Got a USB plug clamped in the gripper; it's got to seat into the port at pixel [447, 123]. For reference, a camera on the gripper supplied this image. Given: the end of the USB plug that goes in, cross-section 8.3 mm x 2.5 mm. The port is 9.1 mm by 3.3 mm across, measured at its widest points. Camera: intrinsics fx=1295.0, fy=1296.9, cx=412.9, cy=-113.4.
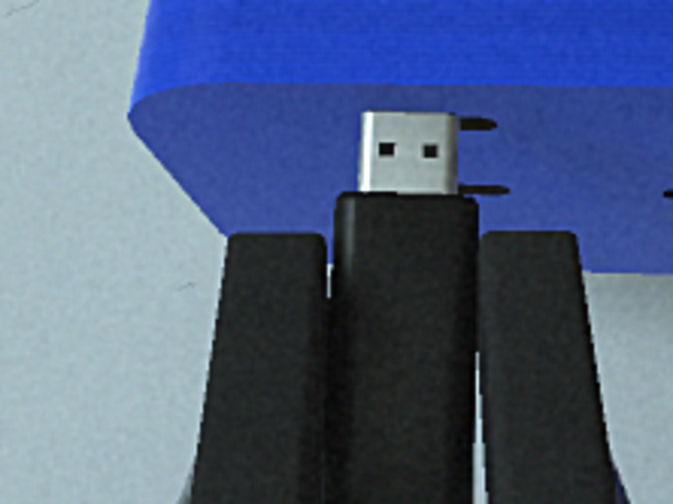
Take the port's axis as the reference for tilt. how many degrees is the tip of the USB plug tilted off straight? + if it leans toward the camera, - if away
+12.5°
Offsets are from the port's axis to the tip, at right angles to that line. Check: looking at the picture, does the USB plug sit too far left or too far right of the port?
Too far left
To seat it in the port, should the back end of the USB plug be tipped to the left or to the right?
left
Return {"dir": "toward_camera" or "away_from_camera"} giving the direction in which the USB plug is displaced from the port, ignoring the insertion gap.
{"dir": "toward_camera"}
